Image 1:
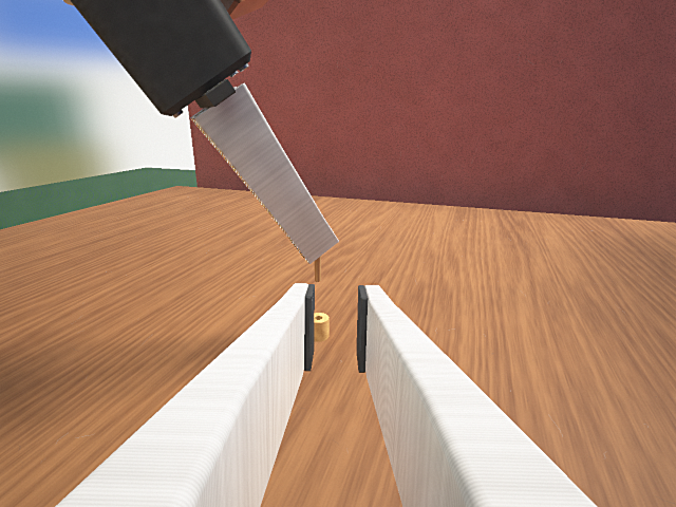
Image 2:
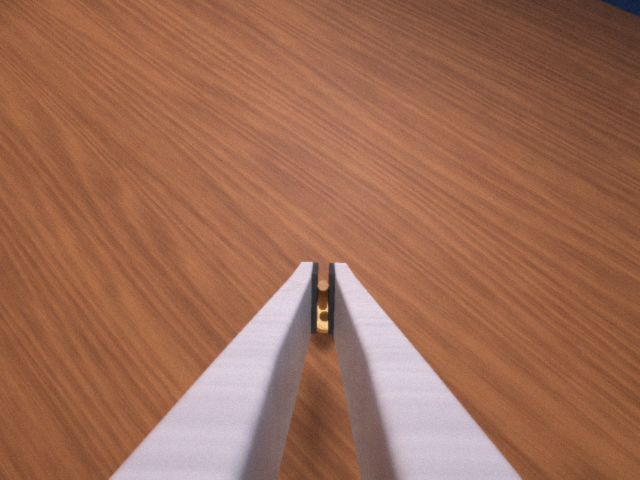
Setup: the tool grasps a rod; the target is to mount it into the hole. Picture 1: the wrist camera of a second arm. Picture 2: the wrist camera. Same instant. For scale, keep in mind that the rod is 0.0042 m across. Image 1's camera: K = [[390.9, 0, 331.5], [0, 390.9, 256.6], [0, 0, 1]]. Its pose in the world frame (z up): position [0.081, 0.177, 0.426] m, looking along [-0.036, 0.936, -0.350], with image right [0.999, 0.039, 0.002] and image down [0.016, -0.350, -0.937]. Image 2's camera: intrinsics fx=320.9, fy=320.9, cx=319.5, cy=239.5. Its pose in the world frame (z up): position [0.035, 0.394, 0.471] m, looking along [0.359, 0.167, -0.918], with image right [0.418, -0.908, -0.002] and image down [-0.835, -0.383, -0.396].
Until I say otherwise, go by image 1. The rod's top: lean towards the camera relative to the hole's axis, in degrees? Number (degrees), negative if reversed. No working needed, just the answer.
0

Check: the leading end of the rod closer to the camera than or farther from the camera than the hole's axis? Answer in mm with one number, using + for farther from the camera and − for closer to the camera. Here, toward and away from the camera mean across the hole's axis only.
1.2

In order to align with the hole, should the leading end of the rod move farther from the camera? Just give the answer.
no

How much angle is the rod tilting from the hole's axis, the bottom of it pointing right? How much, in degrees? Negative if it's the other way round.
0

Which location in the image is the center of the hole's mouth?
(318, 317)

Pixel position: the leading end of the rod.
(317, 280)

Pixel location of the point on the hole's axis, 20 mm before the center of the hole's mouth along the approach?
(318, 290)

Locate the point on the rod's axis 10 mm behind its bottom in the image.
(317, 266)

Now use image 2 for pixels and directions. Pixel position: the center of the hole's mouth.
(324, 316)

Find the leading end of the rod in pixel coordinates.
(322, 305)

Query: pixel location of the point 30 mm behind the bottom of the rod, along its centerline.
(323, 288)

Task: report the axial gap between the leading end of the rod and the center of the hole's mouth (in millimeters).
26.1 mm

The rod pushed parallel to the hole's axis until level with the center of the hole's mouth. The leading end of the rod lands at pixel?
(322, 315)

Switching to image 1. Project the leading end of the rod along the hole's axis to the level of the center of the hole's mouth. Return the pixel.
(318, 316)

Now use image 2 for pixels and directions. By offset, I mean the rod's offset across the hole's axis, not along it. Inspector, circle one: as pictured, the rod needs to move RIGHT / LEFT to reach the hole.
Right

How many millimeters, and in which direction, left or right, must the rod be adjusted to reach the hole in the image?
1.1 mm, right
